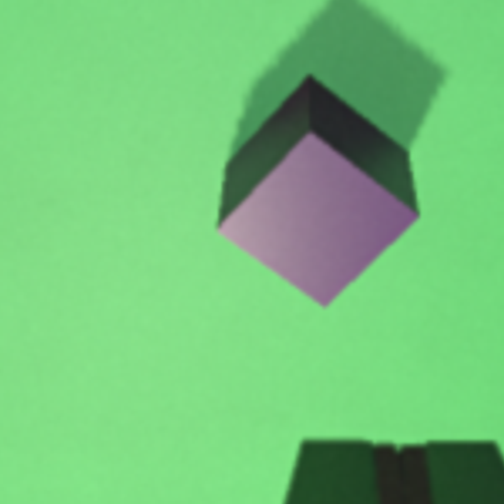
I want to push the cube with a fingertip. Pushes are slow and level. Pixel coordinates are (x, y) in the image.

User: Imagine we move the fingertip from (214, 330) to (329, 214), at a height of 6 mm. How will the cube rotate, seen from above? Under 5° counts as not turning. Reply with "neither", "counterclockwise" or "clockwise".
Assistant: counterclockwise
